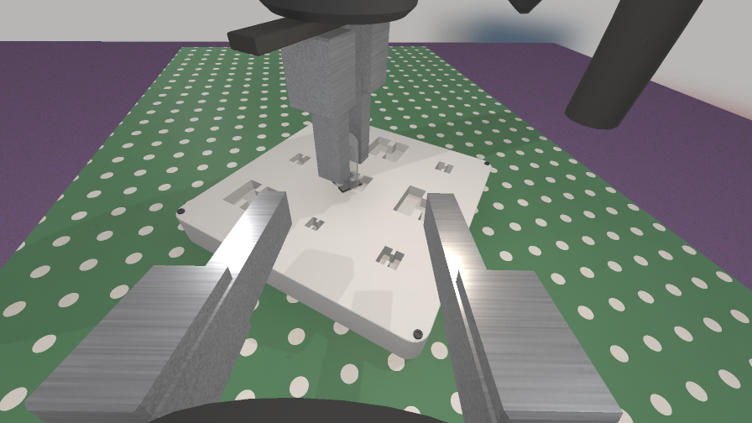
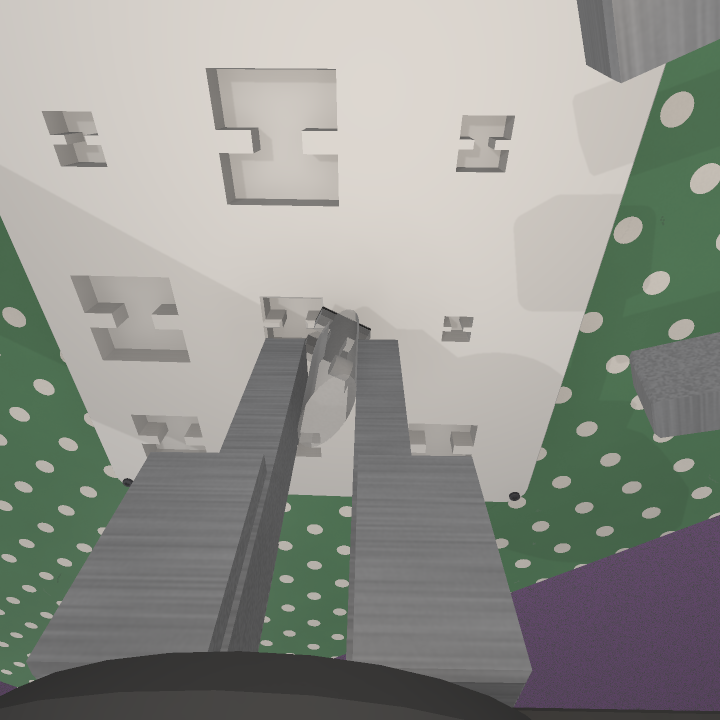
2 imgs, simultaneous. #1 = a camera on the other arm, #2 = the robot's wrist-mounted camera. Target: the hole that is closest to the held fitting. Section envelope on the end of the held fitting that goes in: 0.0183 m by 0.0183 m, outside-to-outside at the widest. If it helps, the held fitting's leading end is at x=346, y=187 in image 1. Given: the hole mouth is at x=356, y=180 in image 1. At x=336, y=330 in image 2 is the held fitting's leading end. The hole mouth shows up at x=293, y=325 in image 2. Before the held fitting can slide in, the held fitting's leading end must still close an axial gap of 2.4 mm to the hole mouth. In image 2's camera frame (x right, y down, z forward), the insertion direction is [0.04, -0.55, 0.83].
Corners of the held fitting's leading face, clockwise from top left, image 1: x=339, y=186, x=348, y=183, x=353, y=188, x=344, y=192
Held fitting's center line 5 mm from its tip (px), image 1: x=346, y=183
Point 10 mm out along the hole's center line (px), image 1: x=356, y=170
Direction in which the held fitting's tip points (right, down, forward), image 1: [-0.05, 0.70, 0.71]
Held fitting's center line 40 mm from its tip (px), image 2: x=328, y=396
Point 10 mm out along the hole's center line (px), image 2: x=288, y=338
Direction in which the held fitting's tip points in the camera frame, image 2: [0.01, -0.55, 0.84]
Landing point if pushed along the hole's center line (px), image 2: x=337, y=327
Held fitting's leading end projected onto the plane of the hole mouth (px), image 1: x=346, y=190

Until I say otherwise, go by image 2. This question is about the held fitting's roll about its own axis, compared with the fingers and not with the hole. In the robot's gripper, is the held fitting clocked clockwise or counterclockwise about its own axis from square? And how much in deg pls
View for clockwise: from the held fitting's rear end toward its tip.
Clockwise, 27°

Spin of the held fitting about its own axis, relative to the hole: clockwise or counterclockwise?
Clockwise

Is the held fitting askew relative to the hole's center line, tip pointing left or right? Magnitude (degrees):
Left, 1°

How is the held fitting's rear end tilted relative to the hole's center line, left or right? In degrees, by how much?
Right, 1°

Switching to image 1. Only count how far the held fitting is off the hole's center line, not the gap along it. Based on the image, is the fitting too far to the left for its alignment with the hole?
Yes

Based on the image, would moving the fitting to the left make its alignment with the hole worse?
Yes
